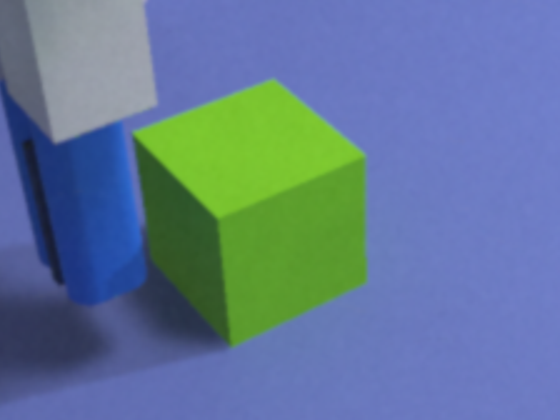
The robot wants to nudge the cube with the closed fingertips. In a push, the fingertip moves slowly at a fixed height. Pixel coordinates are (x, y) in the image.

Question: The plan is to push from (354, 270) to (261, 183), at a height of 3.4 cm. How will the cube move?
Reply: It slides along with almost no turn.
